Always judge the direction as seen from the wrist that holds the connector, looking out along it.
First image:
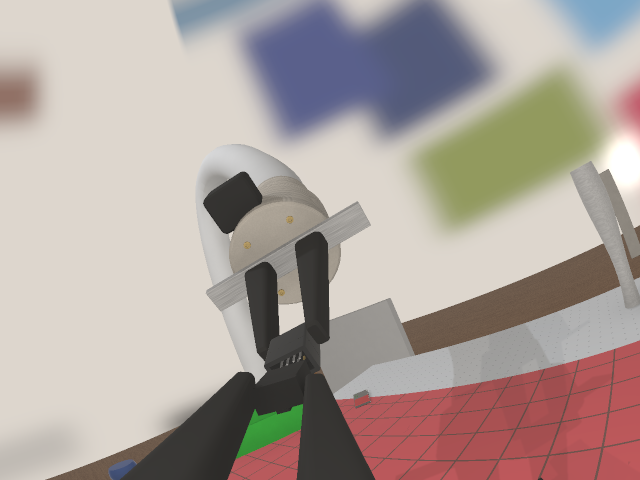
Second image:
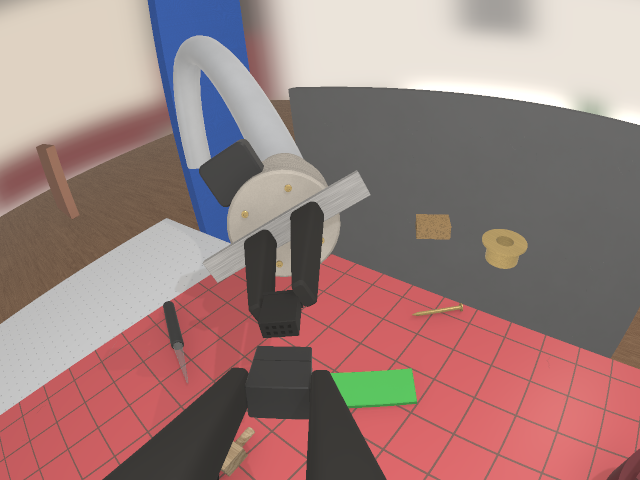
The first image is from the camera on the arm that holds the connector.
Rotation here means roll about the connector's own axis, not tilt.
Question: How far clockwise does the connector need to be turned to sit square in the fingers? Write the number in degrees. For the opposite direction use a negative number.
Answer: 21
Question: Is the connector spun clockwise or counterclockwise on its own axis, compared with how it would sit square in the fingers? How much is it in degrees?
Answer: counterclockwise, 21°
